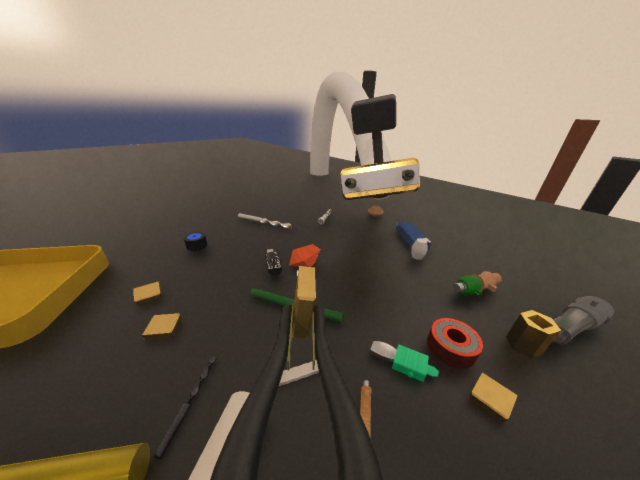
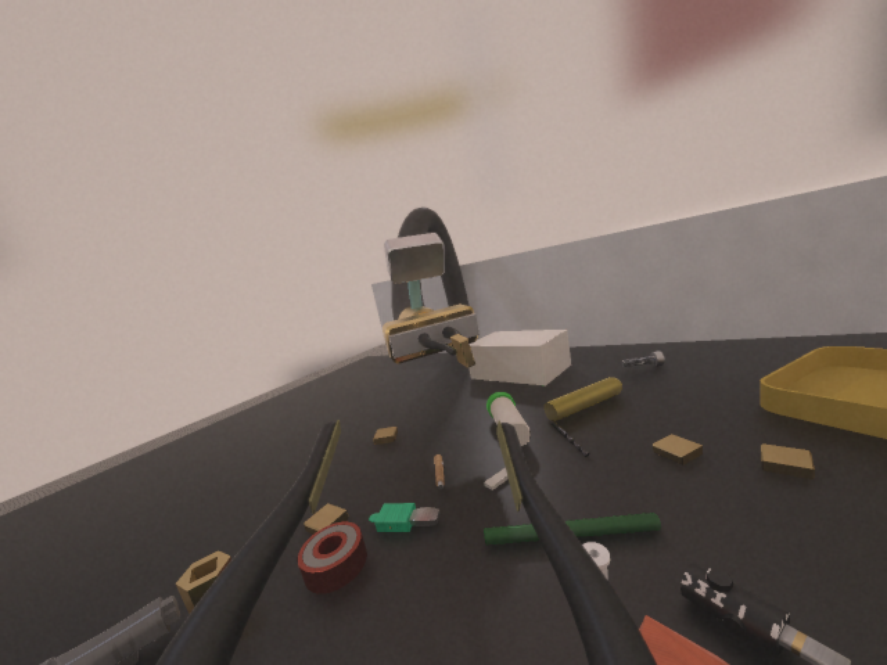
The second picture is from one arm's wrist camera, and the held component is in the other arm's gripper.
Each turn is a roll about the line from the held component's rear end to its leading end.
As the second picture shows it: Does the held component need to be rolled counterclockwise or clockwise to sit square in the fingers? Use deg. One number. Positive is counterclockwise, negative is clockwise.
-7

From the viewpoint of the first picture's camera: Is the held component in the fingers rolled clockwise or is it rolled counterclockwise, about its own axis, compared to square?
clockwise

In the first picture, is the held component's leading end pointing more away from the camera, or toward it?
away
